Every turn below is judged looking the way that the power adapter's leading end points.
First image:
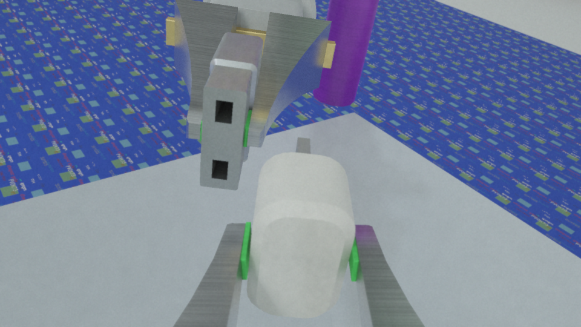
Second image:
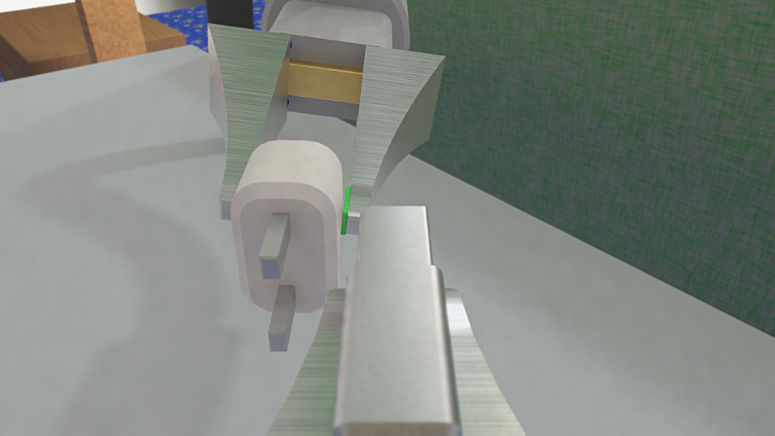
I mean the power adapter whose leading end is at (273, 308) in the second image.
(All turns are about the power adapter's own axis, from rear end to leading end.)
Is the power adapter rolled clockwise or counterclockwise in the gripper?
Clockwise
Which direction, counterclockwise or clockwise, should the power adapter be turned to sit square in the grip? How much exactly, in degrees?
6° counterclockwise
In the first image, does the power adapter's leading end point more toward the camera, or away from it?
Away
